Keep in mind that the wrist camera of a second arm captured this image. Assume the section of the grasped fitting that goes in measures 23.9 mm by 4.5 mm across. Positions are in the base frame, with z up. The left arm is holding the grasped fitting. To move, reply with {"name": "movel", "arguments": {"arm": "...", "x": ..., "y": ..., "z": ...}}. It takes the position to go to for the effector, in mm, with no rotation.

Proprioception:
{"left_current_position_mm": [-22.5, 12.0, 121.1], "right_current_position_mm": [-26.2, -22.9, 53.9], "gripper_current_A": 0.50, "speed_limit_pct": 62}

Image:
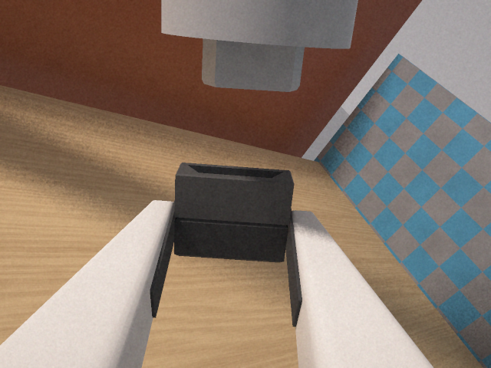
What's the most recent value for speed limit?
62%
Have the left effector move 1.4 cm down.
{"name": "movel", "arguments": {"arm": "left", "x": -22.5, "y": 12.0, "z": 107.1}}
